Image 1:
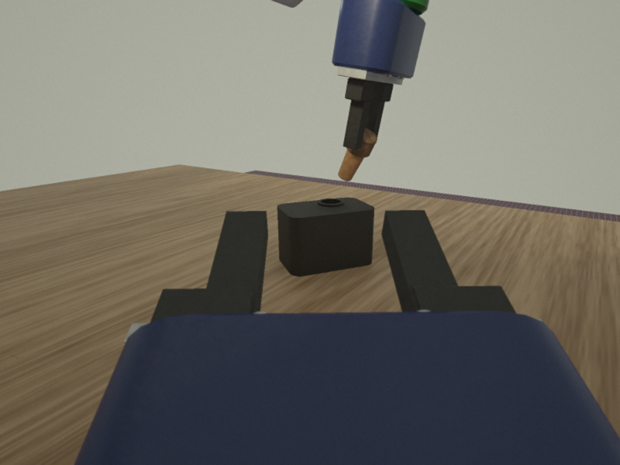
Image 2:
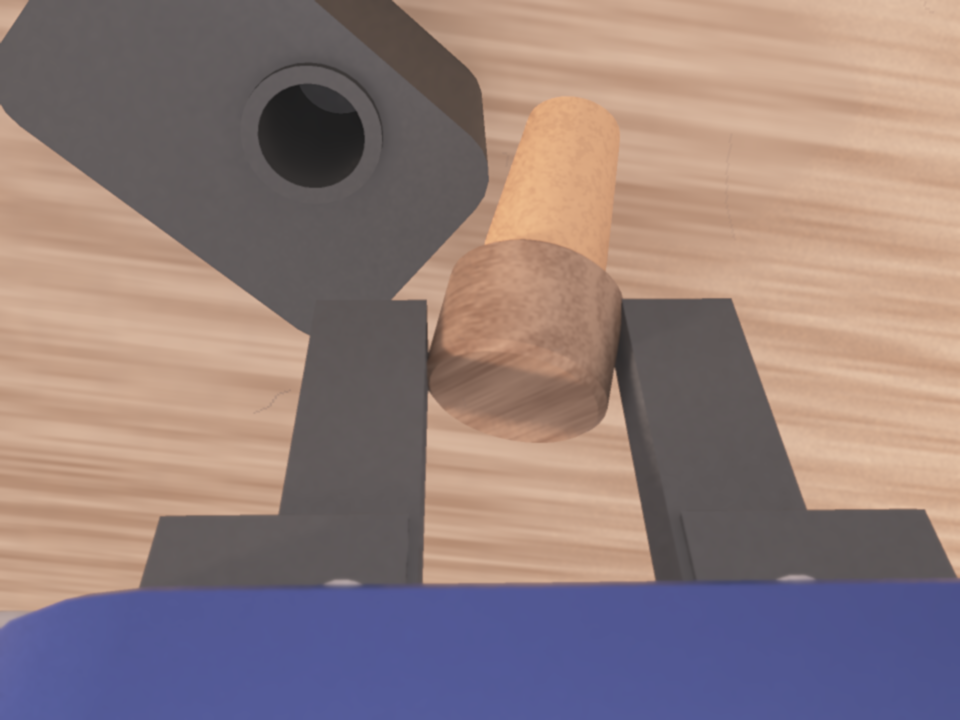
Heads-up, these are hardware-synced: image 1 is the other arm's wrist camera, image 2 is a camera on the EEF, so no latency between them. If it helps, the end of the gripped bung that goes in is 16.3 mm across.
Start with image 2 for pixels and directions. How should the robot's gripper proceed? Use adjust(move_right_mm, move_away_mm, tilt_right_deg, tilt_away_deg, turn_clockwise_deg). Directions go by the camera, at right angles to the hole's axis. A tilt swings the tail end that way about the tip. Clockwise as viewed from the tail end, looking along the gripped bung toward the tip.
adjust(-39.3, 7.5, 11, -30, 0)
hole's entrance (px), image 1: (331, 201)
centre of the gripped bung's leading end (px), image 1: (344, 176)
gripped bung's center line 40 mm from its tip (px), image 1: (362, 139)
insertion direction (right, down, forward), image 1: [0.01, 0.95, 0.32]
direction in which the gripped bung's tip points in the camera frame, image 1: [-0.31, 0.67, 0.67]
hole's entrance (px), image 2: (311, 137)
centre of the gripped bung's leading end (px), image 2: (573, 132)
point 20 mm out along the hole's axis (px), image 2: (294, 178)
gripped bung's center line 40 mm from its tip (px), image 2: (521, 361)
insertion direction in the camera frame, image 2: [-0.02, -0.48, 0.88]
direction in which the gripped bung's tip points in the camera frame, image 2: [0.21, -0.83, 0.52]
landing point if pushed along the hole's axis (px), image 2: (564, 106)
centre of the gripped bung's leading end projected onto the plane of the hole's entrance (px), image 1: (344, 191)

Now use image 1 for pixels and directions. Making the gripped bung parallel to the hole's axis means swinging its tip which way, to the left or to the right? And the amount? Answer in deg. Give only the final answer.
right, 20°

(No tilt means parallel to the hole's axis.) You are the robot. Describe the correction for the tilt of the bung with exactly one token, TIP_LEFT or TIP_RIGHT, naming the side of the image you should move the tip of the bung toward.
TIP_RIGHT

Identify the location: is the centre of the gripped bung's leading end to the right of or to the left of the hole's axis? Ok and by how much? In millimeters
right, 11.6 mm

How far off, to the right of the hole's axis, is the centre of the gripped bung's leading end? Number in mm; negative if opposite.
11.6
